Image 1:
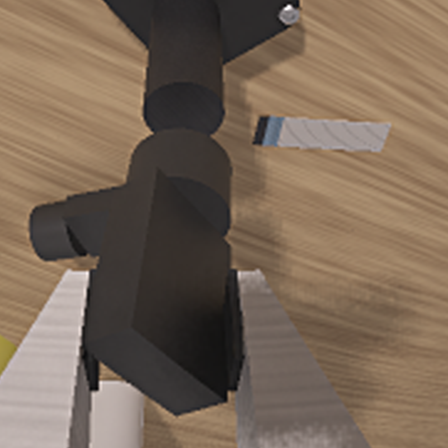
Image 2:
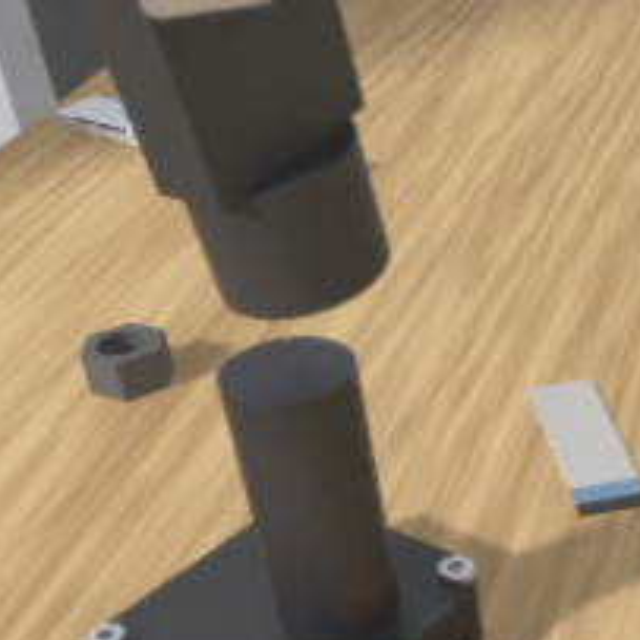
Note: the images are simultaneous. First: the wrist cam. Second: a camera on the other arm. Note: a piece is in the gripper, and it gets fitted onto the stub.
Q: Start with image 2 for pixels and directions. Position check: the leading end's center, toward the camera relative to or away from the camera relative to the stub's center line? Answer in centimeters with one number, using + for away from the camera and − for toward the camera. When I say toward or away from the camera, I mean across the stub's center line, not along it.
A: 0.0

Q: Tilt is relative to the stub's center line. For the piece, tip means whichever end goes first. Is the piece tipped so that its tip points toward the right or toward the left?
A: Its tip points toward the right.

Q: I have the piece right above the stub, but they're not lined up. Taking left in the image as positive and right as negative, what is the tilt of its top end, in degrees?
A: 7°

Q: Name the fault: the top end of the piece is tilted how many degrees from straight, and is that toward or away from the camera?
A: 4 degrees toward the camera

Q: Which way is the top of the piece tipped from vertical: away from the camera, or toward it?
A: toward

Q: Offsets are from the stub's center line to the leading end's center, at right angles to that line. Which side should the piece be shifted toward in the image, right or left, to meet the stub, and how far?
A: Left, 6 mm

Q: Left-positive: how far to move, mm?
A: 6 mm
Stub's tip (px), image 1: (183, 113)
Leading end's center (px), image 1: (180, 169)
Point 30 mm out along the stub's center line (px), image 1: (181, 199)
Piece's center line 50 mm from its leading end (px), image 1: (161, 326)
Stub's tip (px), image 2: (286, 369)
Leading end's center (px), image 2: (305, 272)
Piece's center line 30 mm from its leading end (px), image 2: (236, 63)
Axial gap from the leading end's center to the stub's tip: 1.5 cm
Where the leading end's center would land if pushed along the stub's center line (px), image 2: (324, 363)
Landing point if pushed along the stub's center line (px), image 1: (181, 129)
